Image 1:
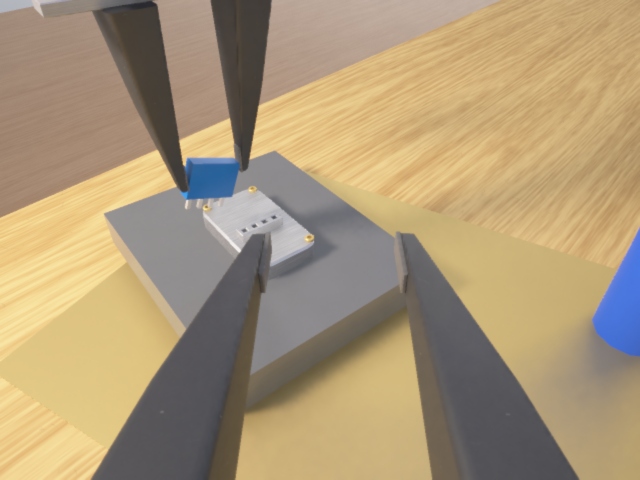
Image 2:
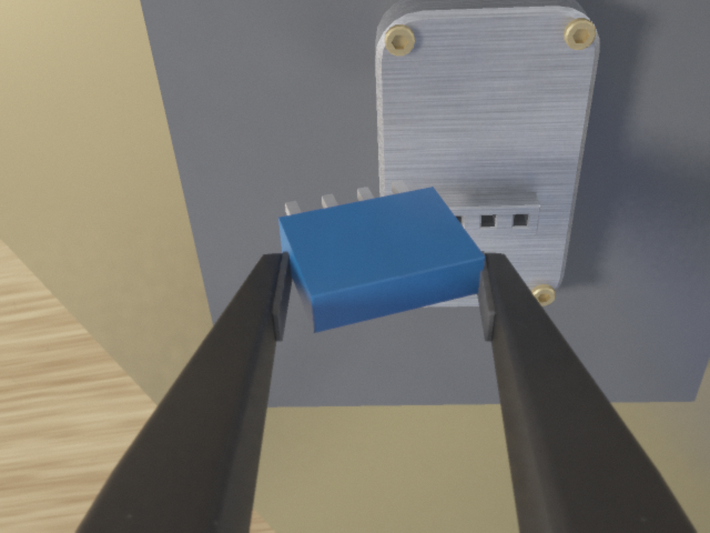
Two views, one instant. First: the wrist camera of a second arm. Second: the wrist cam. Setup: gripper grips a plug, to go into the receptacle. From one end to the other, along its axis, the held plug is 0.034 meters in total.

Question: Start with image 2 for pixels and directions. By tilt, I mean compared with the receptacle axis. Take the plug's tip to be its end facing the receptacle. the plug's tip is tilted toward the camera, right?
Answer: yes
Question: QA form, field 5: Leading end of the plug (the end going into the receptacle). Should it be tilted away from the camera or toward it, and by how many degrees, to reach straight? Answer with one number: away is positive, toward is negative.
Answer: 4°
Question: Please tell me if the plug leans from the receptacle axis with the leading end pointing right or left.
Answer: Left
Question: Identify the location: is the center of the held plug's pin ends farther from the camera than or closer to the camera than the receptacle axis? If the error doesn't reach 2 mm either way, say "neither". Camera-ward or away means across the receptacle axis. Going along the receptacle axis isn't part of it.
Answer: Closer
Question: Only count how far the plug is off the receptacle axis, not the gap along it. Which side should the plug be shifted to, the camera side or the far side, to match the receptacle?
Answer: The far side, 20.3 mm.
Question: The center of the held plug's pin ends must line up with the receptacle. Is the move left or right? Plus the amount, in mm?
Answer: 29.0 mm right
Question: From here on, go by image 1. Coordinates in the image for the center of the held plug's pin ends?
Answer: [204, 207]
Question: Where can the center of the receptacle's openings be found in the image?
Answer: [259, 223]
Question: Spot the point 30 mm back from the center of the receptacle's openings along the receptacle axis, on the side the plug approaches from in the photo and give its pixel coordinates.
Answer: [256, 187]
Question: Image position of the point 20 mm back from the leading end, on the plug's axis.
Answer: [210, 180]
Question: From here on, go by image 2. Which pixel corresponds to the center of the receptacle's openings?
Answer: [472, 222]
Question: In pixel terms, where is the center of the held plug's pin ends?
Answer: [344, 195]
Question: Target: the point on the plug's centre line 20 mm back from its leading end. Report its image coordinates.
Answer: [375, 249]
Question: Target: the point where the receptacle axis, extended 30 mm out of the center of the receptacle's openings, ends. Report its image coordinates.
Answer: [486, 300]
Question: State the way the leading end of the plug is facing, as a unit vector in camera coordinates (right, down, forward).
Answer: [-0.32, -0.60, 0.74]
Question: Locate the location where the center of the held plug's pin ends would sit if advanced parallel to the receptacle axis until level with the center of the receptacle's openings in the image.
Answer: [347, 158]
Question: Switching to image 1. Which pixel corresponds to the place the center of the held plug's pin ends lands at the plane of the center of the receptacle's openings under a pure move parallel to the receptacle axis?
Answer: [207, 226]
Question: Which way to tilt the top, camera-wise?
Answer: Toward the camera.
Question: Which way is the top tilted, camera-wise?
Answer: Away from the camera.
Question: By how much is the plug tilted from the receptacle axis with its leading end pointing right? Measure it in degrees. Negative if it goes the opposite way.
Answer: -19
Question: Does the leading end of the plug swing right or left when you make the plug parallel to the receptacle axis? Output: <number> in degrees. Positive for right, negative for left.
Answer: +19
